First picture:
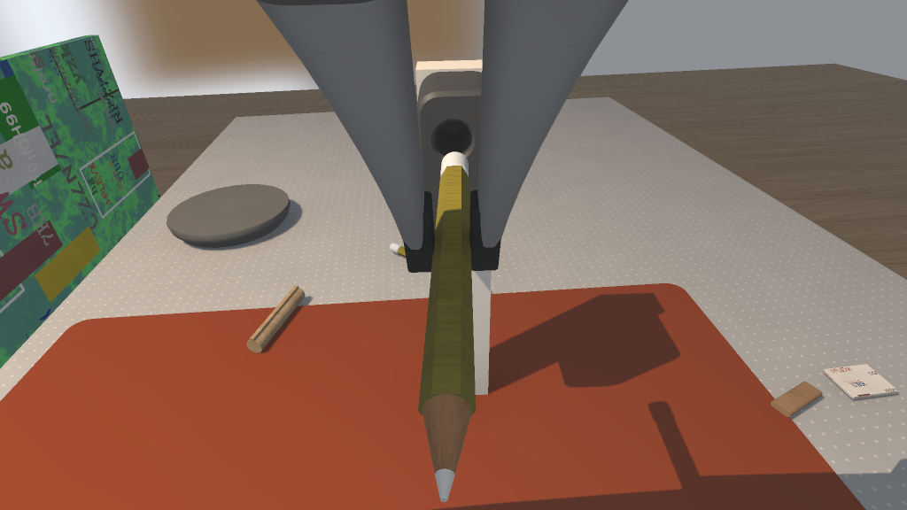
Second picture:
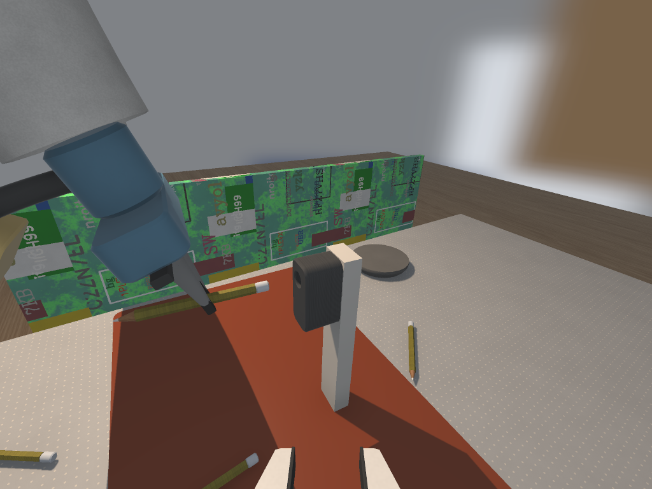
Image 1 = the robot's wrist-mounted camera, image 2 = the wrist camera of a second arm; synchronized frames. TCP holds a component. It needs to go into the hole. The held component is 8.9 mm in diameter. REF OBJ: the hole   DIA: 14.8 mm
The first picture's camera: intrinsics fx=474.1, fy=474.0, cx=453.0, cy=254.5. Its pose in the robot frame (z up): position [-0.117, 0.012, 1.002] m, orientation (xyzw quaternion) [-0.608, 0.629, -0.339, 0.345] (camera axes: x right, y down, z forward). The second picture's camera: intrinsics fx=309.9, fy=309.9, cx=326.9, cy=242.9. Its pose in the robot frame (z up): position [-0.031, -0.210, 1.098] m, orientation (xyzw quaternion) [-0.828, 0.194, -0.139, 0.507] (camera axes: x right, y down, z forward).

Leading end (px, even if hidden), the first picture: [454, 163]
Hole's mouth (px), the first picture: [453, 140]
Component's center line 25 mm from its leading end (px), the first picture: [453, 196]
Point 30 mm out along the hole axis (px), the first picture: [455, 170]
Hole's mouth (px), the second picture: [297, 279]
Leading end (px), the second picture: [268, 285]
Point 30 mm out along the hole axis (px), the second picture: [265, 287]
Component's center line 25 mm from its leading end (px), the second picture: [239, 292]
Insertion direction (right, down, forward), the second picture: [0.89, -0.18, 0.43]
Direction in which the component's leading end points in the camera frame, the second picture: [0.90, -0.17, 0.39]
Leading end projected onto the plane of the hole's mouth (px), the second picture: [297, 278]
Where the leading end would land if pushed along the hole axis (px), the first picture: [453, 137]

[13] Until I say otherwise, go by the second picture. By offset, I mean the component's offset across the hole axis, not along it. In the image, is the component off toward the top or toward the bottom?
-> Top

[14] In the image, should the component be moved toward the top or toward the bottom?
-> Bottom

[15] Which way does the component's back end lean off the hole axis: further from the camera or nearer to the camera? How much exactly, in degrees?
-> 2° further

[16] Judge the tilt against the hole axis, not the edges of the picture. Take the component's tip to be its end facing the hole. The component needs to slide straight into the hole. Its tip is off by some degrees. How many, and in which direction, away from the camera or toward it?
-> 2 degrees, toward the camera.

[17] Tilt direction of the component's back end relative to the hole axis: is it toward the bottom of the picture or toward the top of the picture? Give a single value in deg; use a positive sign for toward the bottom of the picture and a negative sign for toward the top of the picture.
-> -1

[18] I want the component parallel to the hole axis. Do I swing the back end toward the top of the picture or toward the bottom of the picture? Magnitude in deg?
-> 1° down

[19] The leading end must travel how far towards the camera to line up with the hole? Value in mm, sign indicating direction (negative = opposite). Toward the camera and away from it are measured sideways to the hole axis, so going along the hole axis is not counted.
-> -0.9

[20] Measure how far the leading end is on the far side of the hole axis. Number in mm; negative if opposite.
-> -0.9

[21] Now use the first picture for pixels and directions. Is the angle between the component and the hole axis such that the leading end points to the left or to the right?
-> Right

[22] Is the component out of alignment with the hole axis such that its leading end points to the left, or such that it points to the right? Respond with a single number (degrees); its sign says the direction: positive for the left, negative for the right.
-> -2
